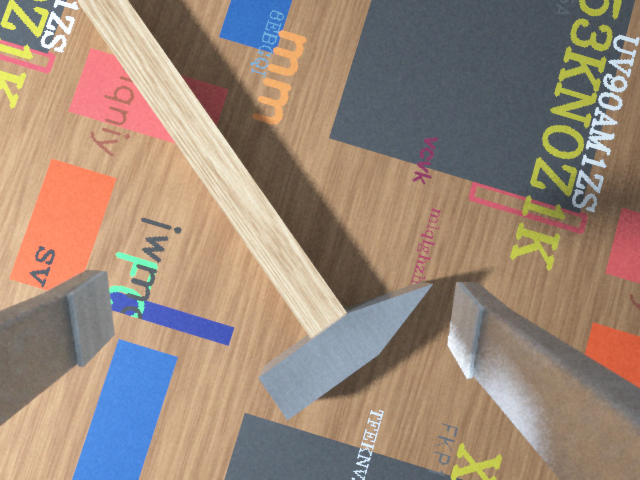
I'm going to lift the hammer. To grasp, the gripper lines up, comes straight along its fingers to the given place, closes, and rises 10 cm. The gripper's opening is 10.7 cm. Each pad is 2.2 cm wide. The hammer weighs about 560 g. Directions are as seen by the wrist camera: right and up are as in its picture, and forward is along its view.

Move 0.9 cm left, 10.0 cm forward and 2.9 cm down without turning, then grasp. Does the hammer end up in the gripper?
No.
